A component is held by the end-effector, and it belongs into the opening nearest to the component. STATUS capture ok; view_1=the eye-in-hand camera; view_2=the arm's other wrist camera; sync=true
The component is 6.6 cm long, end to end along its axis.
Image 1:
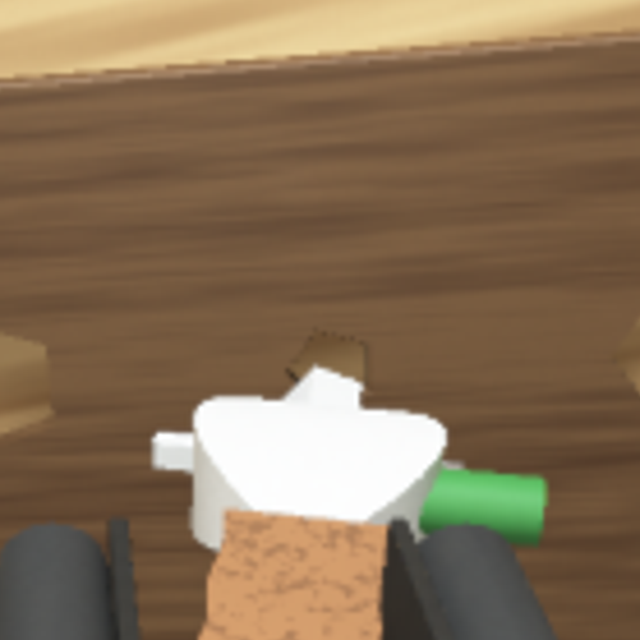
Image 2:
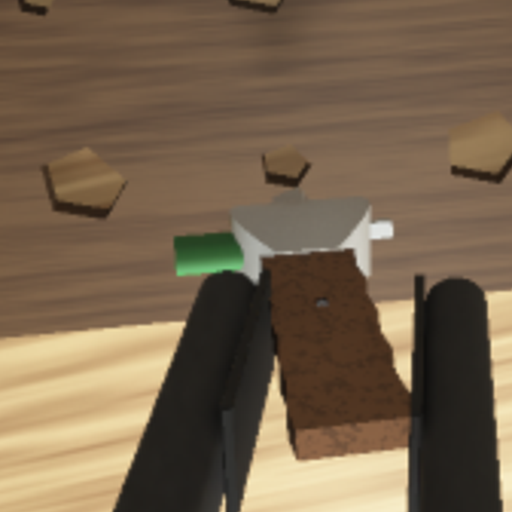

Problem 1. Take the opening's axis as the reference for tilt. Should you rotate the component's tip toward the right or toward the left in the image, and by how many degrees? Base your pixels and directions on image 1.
Toward the left, 10.4°
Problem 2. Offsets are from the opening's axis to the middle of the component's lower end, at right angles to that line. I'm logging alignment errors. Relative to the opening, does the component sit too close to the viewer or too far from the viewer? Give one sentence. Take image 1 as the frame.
It sits too close to the viewer.
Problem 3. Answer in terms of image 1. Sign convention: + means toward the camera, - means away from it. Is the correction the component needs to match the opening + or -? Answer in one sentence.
The correction is -.
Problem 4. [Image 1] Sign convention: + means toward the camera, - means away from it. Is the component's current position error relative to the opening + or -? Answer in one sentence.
The error is +.
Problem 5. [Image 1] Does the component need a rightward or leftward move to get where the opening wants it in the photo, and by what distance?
Rightward, 1.2 mm
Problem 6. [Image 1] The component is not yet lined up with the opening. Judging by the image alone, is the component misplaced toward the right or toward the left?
Toward the left
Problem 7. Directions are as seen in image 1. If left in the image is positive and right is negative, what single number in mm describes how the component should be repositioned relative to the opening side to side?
-1.2 mm
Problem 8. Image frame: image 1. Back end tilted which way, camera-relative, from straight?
Away from the camera.
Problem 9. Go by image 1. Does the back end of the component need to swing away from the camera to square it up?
No
